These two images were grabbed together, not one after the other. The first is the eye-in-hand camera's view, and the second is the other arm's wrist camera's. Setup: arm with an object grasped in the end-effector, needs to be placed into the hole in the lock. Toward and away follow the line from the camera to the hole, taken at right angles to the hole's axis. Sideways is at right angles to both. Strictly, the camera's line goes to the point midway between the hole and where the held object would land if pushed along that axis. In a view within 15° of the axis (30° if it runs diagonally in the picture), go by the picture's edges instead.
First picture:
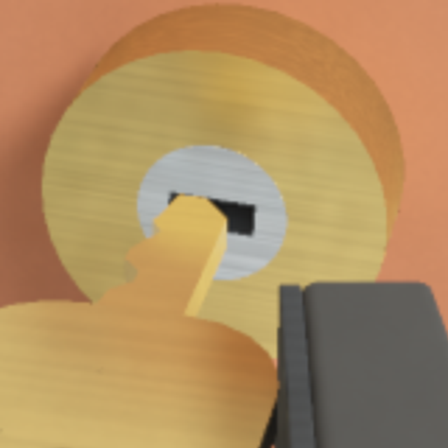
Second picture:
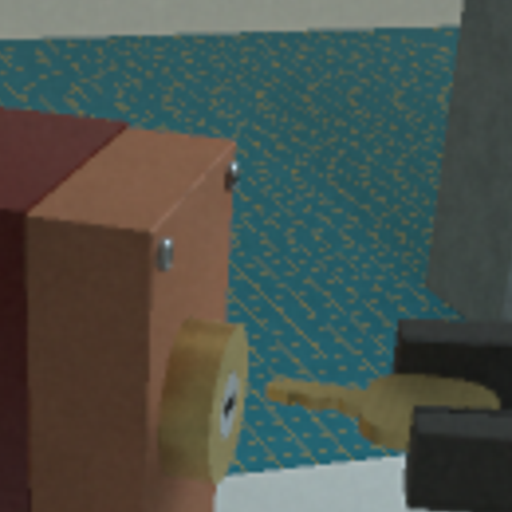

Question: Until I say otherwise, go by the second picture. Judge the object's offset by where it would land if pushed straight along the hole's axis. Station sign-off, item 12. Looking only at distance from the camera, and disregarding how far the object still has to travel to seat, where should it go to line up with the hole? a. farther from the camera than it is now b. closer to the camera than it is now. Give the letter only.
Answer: a

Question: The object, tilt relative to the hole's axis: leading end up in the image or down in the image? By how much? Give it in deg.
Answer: 0°

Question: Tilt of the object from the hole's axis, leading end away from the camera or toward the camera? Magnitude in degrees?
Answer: 0°
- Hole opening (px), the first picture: [211, 214]
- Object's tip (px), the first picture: [192, 210]
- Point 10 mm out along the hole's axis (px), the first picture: [183, 272]
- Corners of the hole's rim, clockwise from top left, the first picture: [169, 191], [256, 204], [253, 236], [167, 222]
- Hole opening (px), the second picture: [229, 405]
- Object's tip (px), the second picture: [266, 390]
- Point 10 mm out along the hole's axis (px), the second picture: [280, 413]
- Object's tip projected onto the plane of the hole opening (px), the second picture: [230, 385]
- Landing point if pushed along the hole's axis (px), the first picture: [212, 170]
